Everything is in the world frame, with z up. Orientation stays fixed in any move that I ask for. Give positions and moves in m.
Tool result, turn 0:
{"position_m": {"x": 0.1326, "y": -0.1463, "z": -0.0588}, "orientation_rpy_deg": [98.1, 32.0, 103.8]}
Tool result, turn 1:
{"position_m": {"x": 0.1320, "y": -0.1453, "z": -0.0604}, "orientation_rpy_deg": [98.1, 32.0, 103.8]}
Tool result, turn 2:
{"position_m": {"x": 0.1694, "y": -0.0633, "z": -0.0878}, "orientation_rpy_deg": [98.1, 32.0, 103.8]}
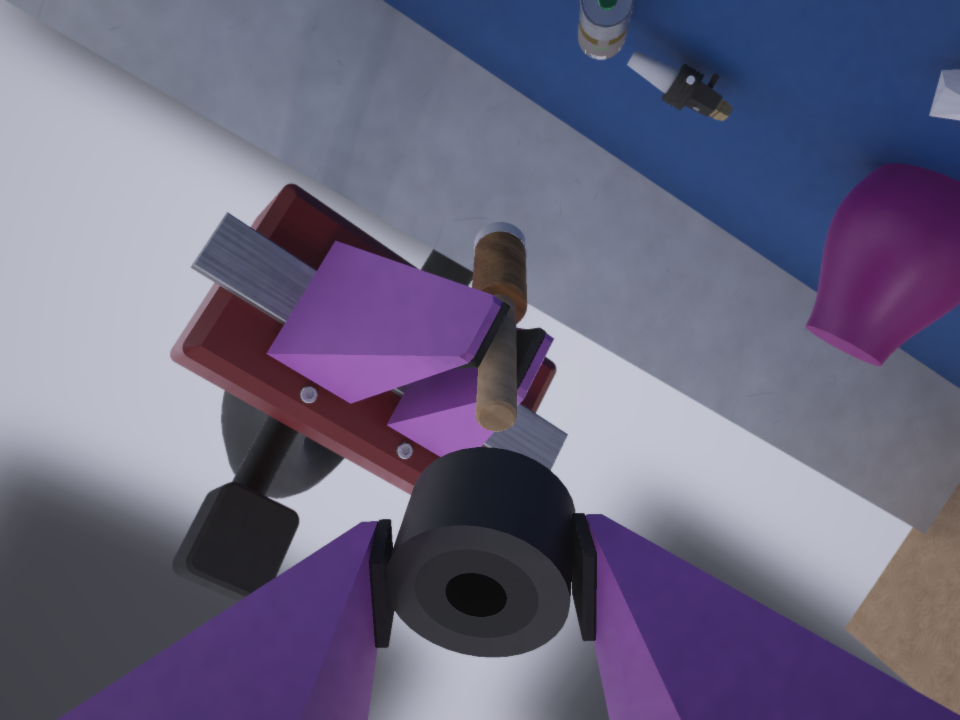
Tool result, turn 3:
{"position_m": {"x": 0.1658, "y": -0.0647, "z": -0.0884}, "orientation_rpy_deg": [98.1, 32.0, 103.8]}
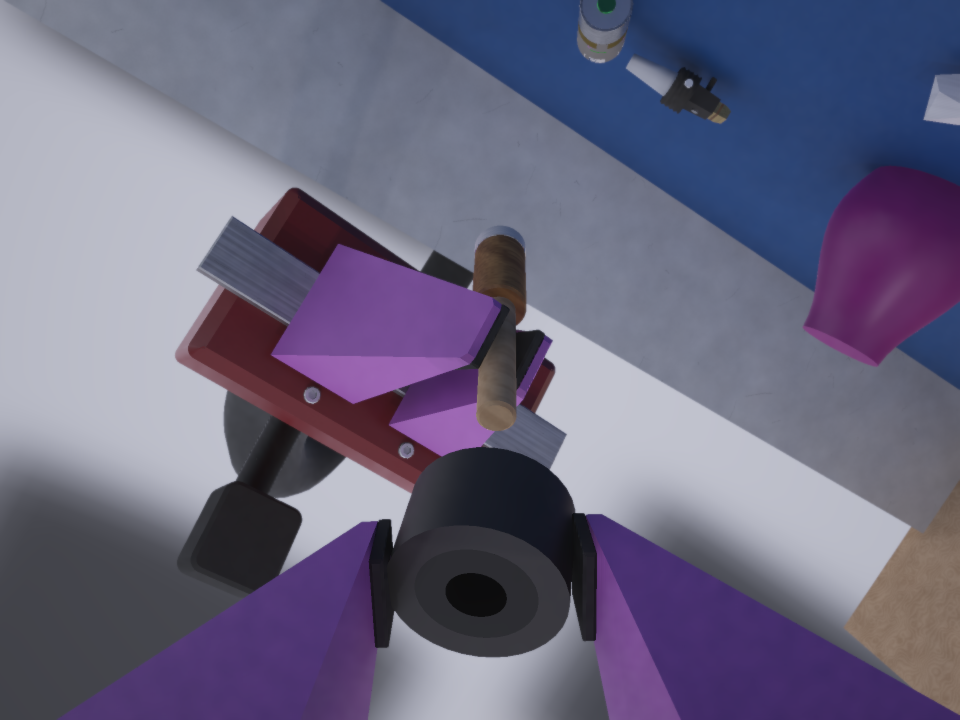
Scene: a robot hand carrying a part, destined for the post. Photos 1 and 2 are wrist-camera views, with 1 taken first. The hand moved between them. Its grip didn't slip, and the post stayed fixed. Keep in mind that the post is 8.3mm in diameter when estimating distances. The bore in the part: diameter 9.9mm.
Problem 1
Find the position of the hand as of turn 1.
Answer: {"x": 0.1320, "y": -0.1453, "z": -0.0604}
